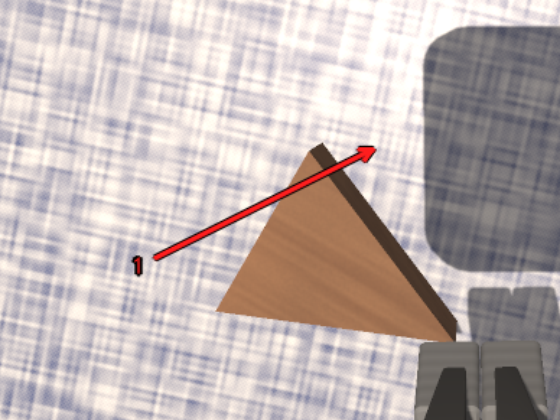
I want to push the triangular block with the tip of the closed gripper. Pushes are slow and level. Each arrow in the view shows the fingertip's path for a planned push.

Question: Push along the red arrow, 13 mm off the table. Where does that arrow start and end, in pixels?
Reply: From (155, 257) to (372, 149)

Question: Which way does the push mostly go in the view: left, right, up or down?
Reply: right

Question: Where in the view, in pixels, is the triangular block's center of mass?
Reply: (333, 260)

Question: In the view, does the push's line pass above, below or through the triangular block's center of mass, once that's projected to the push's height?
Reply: Above it

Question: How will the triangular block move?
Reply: It slides, and turns clockwise by about 30° (seen from above).
